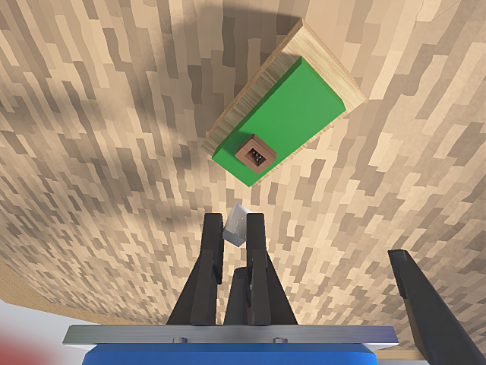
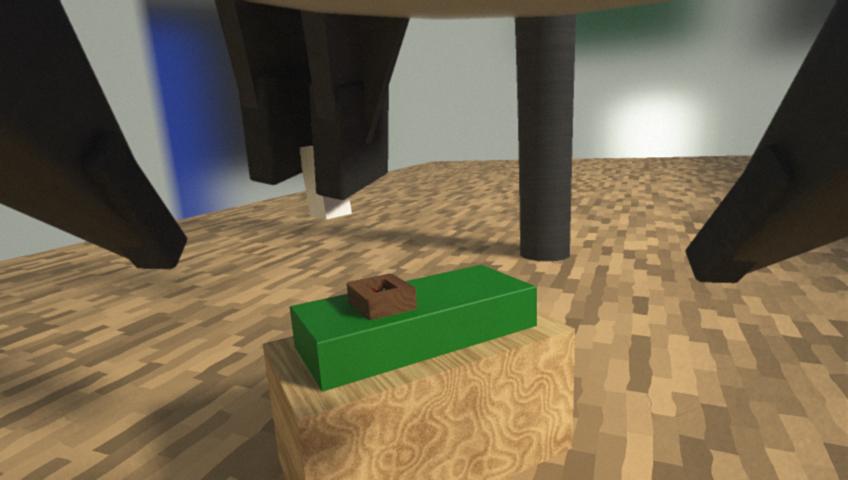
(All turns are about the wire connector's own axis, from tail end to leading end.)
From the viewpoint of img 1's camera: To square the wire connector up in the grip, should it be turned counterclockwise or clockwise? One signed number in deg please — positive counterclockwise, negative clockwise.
30
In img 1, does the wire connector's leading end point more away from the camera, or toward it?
Away
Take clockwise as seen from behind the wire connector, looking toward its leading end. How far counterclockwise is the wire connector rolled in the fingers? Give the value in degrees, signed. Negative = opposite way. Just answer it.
-30
